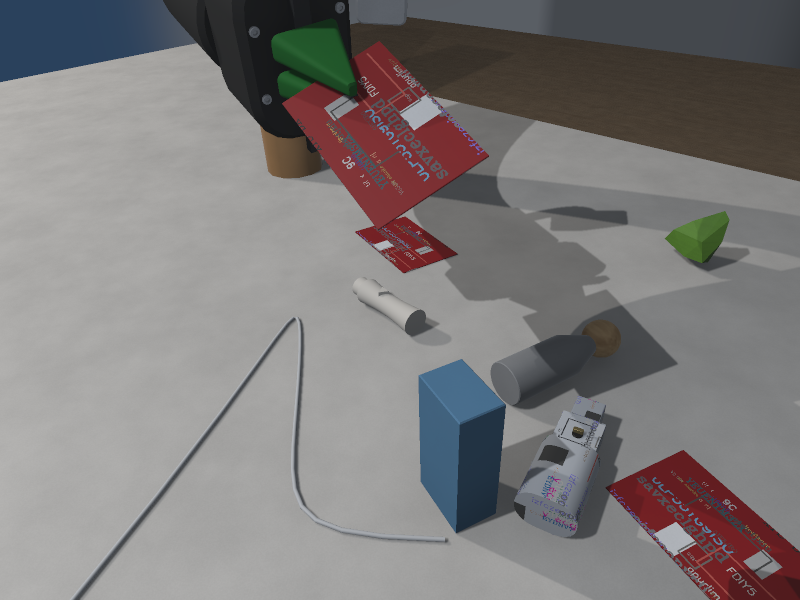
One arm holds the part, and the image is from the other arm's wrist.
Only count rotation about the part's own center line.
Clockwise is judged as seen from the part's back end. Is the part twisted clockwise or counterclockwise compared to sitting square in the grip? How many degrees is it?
clockwise, 18°
